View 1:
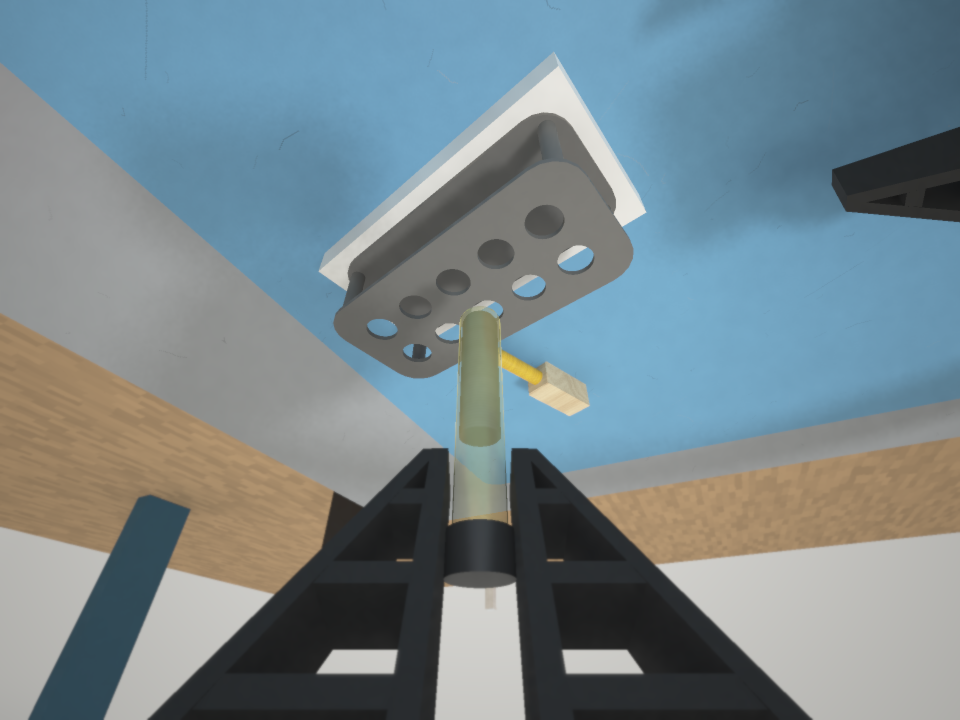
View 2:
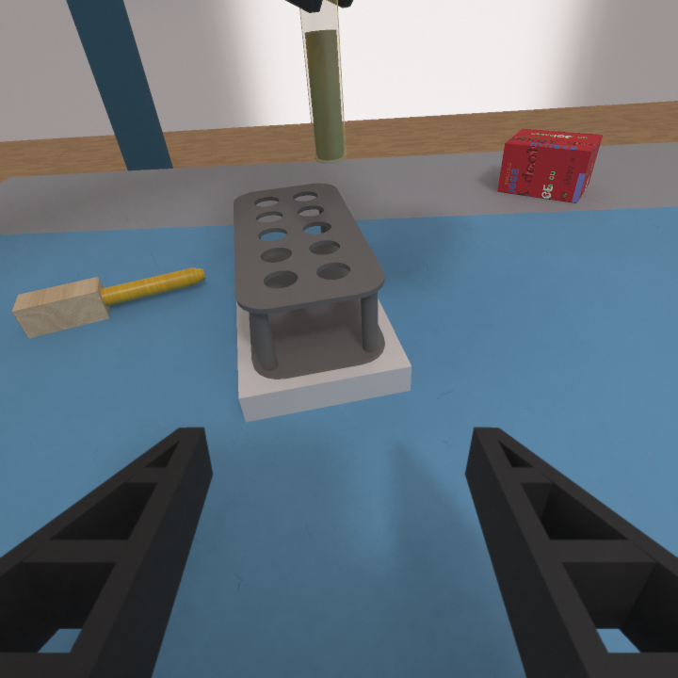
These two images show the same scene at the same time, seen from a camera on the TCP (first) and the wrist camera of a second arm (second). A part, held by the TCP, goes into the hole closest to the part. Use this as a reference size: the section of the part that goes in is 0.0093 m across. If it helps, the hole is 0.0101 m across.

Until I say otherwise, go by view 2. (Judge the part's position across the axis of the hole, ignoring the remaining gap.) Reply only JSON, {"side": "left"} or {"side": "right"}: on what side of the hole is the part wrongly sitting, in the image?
{"side": "right"}

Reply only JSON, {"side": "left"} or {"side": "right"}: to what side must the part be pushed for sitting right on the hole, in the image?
{"side": "left"}

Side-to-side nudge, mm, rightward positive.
-4.2 mm

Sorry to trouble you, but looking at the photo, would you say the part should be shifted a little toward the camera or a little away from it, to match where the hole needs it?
toward
